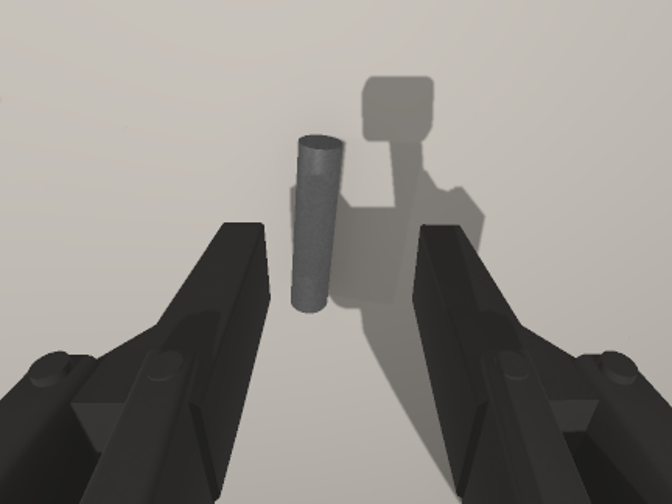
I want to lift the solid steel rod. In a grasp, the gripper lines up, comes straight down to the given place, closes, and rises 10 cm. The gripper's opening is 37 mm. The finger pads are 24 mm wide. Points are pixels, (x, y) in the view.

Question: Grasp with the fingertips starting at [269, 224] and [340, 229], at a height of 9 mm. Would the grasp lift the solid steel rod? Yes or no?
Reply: Yes
